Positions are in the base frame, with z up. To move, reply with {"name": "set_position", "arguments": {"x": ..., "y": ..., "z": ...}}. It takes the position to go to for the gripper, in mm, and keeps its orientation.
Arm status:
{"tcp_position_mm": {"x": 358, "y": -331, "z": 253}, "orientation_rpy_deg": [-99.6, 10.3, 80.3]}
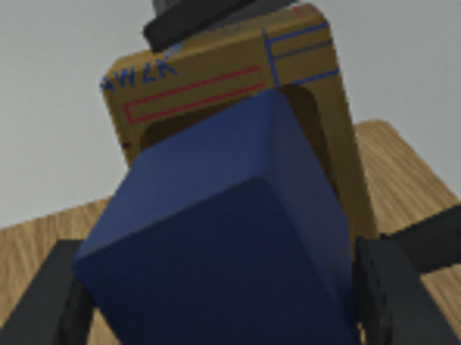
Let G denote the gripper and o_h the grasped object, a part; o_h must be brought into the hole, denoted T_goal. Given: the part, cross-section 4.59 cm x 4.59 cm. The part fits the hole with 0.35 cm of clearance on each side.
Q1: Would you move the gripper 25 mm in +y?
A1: {"name": "set_position", "arguments": {"x": 358, "y": -306, "z": 253}}
